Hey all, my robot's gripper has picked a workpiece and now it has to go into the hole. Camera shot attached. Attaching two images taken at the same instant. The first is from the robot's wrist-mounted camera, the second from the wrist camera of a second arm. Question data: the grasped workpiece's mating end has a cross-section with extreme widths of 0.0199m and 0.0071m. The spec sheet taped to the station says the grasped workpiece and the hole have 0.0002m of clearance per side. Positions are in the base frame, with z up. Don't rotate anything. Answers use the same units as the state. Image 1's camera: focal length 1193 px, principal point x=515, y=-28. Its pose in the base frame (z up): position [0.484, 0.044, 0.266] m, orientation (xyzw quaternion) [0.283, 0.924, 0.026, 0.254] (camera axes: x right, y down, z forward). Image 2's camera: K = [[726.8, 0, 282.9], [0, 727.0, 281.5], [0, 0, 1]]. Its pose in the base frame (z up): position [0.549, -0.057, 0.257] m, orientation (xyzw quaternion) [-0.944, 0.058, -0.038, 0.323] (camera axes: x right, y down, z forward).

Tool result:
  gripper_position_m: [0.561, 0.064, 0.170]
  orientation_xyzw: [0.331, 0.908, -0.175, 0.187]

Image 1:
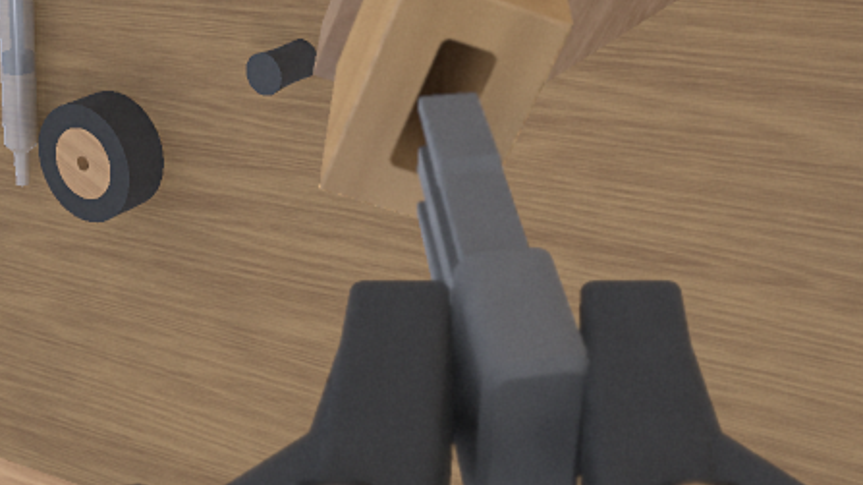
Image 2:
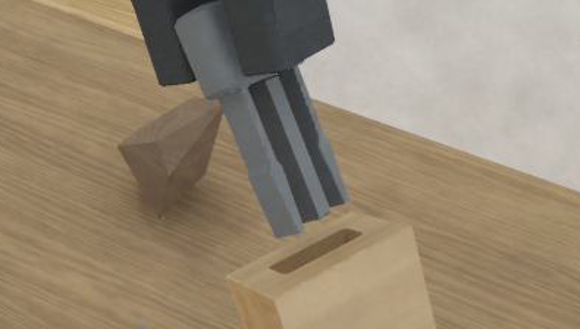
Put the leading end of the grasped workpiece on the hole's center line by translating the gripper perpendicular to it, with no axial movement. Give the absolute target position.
[0.560, 0.062, 0.171]
